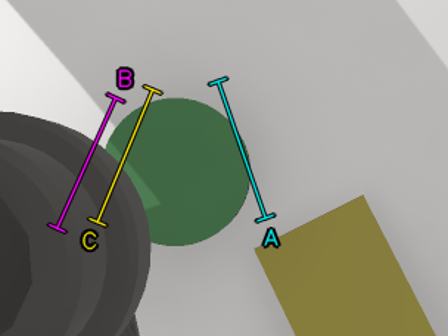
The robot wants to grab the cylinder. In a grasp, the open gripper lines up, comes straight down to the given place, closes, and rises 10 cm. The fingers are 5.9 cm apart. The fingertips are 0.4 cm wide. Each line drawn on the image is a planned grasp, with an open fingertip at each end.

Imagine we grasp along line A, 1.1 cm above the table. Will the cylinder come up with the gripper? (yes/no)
no
